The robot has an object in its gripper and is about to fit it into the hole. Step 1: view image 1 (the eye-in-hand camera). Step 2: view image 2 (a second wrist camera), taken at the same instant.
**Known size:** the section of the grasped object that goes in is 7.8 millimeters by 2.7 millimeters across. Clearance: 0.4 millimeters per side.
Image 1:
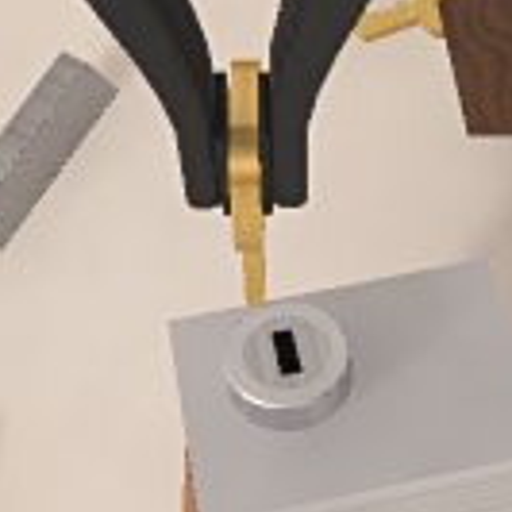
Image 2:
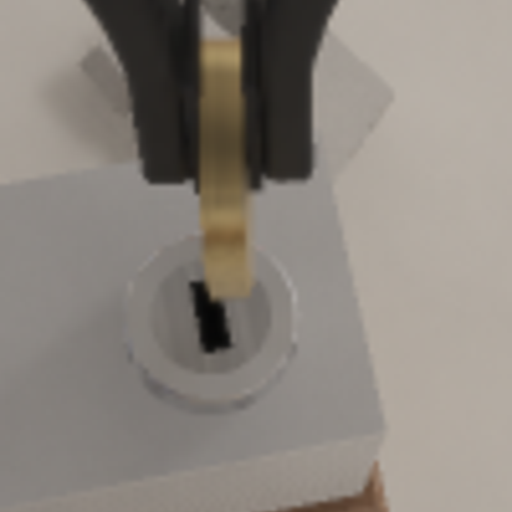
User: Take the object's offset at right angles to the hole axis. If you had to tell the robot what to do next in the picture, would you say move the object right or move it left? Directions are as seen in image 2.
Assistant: I'd say move it left.
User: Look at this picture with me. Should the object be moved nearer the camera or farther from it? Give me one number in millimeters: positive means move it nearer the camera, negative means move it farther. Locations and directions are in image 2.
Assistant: +1.6 mm
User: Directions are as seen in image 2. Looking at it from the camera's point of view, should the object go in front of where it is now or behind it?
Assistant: front
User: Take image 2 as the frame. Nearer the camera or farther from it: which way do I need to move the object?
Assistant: Nearer the camera.
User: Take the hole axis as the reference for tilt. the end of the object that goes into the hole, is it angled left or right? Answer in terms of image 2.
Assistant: right
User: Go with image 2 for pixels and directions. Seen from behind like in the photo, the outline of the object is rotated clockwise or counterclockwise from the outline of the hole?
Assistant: clockwise
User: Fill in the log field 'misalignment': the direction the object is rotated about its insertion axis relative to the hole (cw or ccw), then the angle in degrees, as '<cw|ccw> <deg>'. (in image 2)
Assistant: cw 11
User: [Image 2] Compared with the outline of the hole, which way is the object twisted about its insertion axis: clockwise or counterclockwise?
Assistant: It's twisted clockwise.
